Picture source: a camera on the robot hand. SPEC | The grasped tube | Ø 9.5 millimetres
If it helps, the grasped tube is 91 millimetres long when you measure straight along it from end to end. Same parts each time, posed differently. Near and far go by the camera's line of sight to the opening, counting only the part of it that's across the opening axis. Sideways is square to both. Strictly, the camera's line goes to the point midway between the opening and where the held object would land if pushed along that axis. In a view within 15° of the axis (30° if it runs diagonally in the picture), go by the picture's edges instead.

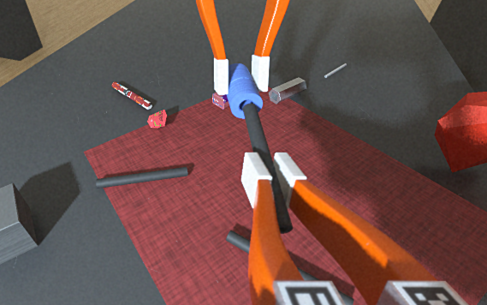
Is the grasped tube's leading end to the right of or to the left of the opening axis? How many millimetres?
right, 1.3 mm
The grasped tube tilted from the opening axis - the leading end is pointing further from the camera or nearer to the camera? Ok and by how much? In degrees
nearer, 1°
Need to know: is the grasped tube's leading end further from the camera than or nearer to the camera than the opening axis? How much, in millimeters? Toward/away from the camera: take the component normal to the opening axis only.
further, 1.6 mm
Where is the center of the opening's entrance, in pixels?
(246, 106)
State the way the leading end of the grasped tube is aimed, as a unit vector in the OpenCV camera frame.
[0.02, -0.69, 0.72]

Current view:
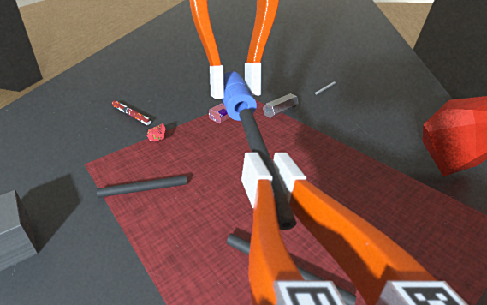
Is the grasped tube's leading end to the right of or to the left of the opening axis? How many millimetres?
right, 0.7 mm
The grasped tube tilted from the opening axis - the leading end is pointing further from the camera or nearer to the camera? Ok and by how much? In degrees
nearer, 2°
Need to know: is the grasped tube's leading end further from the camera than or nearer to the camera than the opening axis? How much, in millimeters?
nearer, 1.4 mm
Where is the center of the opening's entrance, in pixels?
(241, 107)
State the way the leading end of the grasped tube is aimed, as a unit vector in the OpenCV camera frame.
[-0.01, -0.62, 0.79]

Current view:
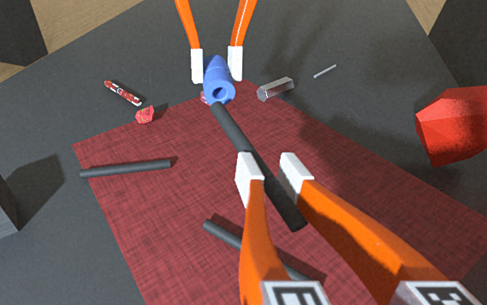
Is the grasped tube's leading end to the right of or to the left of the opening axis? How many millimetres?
left, 4.7 mm
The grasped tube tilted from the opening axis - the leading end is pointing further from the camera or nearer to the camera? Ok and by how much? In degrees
nearer, 15°
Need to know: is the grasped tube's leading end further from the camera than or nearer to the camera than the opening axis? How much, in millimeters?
nearer, 1.6 mm
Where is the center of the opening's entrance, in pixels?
(219, 94)
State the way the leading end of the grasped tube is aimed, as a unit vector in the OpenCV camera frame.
[-0.36, -0.71, 0.60]

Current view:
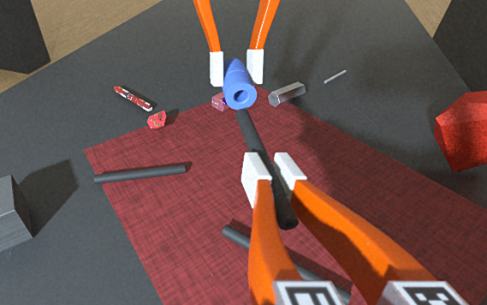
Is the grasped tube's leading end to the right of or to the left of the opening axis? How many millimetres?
left, 3.6 mm
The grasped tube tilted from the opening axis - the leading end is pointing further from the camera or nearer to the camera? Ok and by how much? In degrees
nearer, 1°
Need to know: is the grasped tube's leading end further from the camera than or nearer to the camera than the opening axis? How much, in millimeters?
further, 8.6 mm
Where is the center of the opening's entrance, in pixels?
(241, 97)
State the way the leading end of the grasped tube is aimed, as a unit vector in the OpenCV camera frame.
[-0.05, -0.62, 0.78]
